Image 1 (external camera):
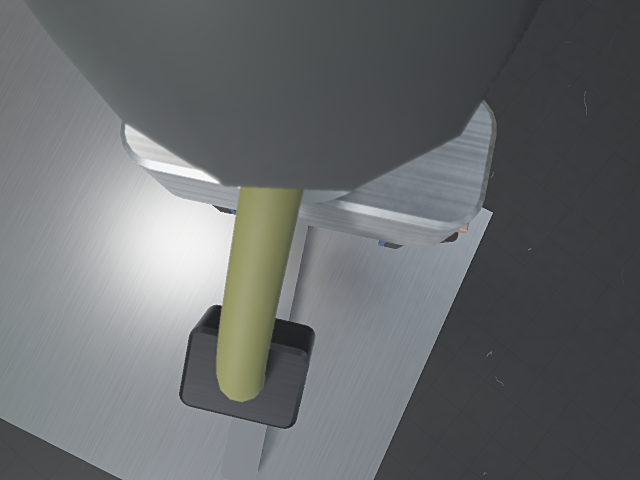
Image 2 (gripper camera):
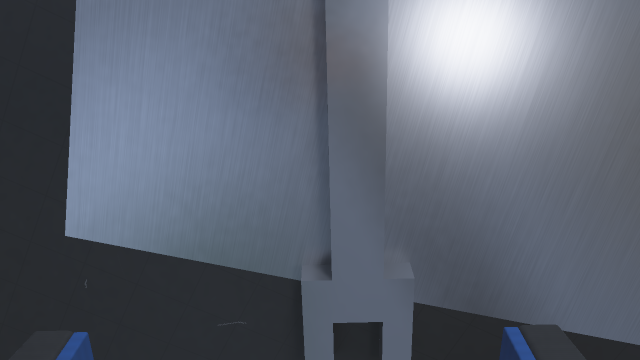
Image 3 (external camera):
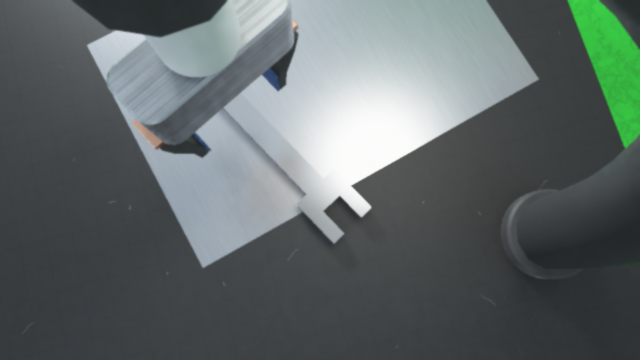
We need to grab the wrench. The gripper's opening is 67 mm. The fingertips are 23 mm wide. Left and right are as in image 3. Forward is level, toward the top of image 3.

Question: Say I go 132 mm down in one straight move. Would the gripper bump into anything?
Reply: No.
